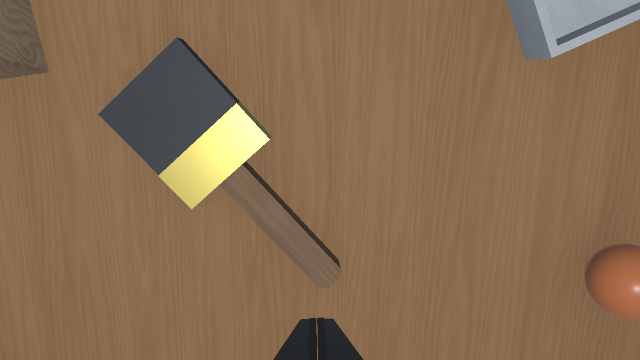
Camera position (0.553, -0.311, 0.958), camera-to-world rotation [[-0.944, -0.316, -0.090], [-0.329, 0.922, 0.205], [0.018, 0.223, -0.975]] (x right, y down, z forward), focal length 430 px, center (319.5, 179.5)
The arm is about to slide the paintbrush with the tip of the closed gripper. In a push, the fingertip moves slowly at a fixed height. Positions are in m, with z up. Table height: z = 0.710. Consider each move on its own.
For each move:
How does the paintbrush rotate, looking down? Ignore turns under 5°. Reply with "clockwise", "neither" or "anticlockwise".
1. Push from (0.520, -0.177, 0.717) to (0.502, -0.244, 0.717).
anticlockwise
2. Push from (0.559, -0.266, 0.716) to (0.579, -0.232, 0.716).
clockwise
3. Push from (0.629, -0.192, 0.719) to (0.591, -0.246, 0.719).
neither
